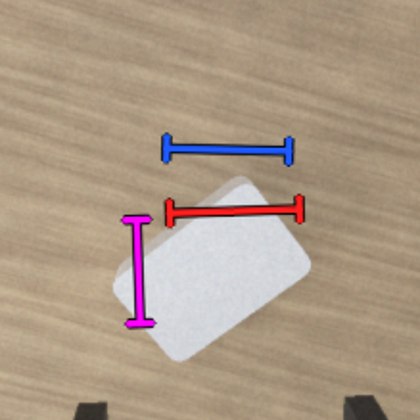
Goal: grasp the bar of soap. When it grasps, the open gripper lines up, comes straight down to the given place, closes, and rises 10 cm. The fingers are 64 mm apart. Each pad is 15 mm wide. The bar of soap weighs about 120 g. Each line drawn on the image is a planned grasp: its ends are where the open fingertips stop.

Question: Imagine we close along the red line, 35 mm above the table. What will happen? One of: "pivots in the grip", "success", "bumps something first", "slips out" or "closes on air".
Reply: closes on air
